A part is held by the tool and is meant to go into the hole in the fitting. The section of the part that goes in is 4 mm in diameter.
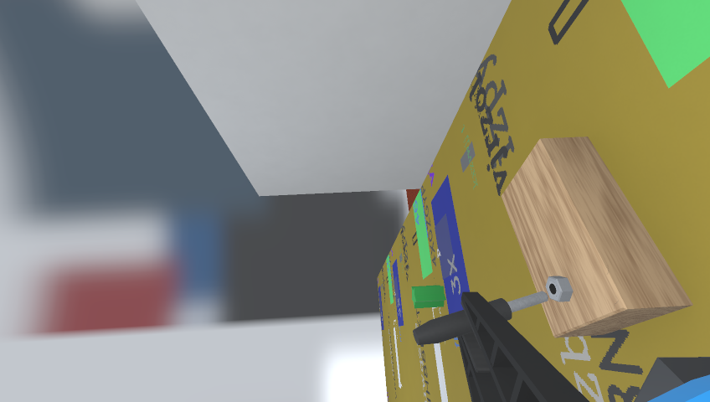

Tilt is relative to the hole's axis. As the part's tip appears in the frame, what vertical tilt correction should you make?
Tip tilted down
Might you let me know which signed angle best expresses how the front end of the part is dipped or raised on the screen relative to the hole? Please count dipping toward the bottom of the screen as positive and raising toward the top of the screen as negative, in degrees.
-12.2°
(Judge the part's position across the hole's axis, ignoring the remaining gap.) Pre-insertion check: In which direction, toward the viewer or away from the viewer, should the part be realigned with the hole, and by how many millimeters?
Away from the viewer, 2.8 mm
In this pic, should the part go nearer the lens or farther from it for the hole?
Farther
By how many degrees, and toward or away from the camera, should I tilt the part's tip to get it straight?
4.6 degrees, toward the camera.
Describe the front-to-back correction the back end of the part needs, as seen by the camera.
Leaning away from the camera
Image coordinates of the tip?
[545, 295]
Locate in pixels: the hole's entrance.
[552, 288]
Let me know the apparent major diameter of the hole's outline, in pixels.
11
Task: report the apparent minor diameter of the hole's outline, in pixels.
6
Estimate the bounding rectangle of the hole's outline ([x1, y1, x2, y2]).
[549, 283, 556, 294]
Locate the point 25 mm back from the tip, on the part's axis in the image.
[488, 314]
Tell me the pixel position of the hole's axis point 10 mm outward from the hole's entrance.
[528, 290]
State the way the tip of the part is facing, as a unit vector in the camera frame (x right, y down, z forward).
[0.96, -0.22, 0.18]
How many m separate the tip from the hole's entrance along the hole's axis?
0.0053 m
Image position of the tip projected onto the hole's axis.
[539, 289]
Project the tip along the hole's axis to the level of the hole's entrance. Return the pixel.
[558, 295]
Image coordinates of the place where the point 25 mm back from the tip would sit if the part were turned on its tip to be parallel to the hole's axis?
[482, 299]
